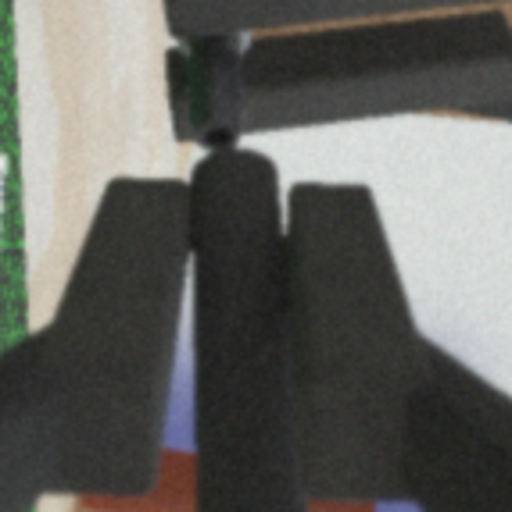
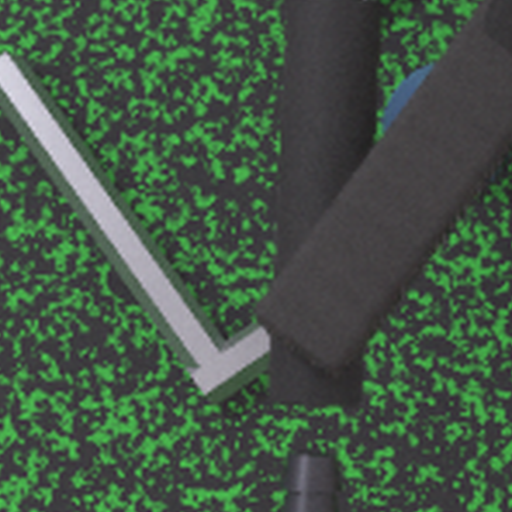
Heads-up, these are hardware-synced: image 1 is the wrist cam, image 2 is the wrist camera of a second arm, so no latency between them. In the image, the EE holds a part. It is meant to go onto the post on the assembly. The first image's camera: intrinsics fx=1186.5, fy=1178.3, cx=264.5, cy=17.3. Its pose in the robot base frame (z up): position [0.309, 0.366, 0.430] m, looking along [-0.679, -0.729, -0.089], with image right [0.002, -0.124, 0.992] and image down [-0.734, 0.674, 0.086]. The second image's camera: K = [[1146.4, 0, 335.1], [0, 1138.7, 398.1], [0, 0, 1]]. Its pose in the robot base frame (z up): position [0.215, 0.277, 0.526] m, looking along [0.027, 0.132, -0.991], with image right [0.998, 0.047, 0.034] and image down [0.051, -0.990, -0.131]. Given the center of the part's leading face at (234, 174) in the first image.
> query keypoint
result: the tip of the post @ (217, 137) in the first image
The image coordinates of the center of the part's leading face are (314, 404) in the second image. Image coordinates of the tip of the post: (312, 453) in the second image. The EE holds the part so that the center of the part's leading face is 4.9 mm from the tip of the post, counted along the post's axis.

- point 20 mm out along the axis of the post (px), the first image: (224, 302)
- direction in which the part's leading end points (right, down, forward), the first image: [-0.06, -0.68, 0.73]
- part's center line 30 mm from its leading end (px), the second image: (330, 87)
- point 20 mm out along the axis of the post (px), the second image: (323, 247)
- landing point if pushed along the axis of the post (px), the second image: (311, 455)
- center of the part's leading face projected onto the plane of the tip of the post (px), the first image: (232, 137)
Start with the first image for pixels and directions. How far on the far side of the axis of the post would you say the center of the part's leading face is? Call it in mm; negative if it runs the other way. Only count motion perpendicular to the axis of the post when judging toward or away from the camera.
0.1
